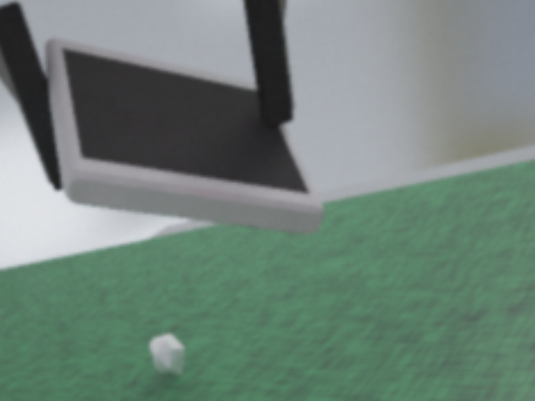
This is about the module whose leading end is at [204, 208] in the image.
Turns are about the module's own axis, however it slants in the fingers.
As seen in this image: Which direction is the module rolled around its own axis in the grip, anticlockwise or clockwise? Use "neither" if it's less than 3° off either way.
Clockwise
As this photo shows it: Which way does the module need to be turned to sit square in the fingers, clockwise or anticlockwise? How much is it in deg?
Anticlockwise, 26°
